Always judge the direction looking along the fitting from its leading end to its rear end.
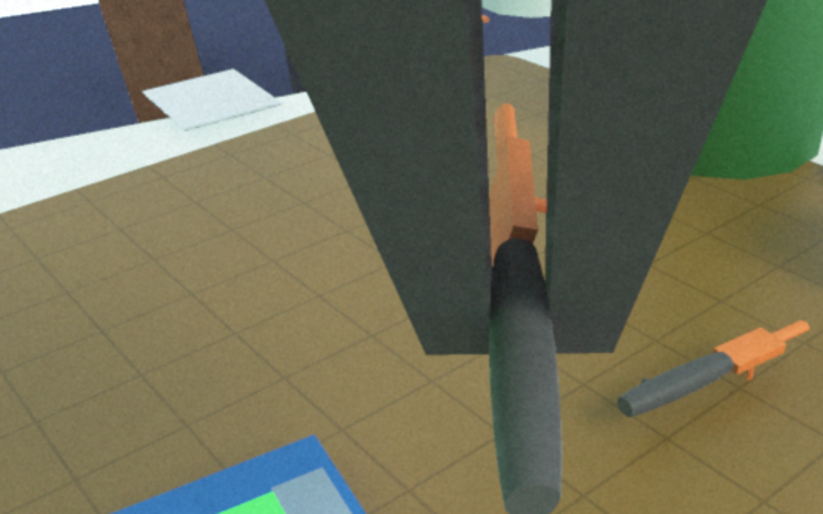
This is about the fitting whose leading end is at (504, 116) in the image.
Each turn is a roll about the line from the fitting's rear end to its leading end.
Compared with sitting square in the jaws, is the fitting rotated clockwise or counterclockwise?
Counterclockwise
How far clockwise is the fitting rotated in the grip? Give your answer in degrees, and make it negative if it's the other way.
-16
